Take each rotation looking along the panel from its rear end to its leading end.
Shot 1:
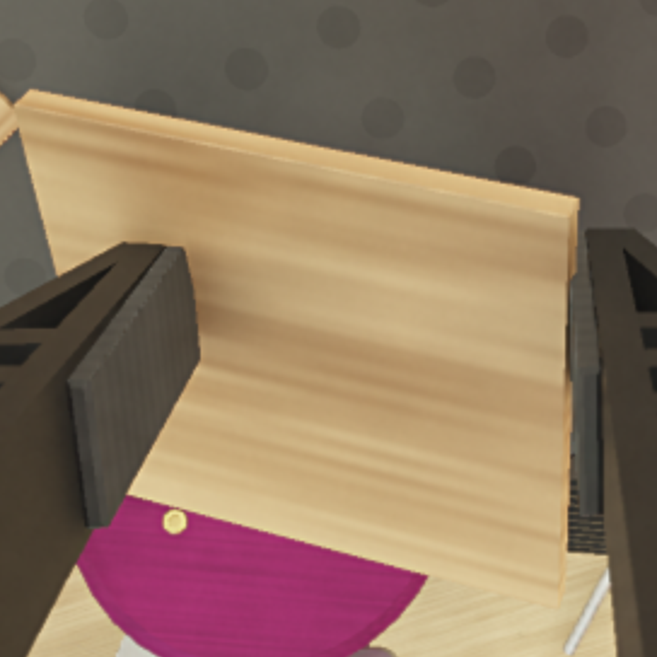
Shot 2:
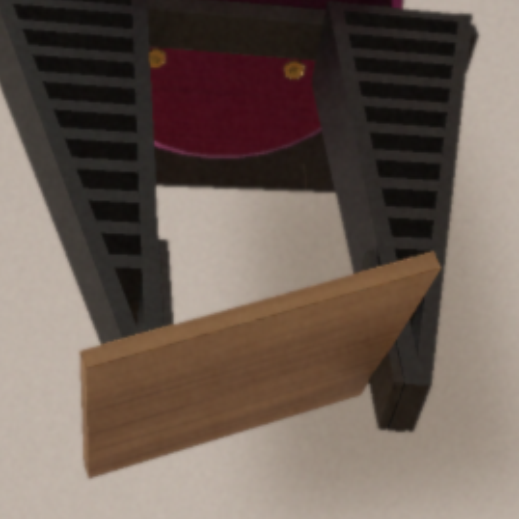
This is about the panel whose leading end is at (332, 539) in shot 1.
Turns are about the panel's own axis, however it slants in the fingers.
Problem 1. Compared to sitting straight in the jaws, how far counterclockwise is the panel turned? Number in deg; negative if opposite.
-18
